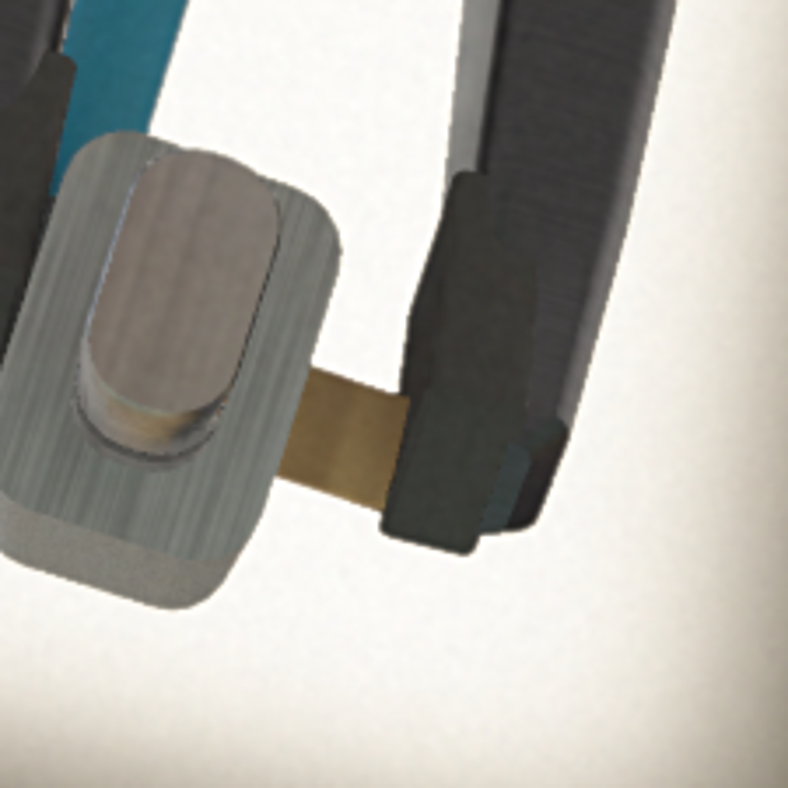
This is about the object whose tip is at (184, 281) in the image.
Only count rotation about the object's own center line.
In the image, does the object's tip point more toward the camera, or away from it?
toward

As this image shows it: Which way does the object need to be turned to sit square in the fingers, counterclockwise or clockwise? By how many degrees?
5 degrees counterclockwise

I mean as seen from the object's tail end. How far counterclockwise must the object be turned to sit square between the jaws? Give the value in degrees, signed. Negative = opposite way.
-5
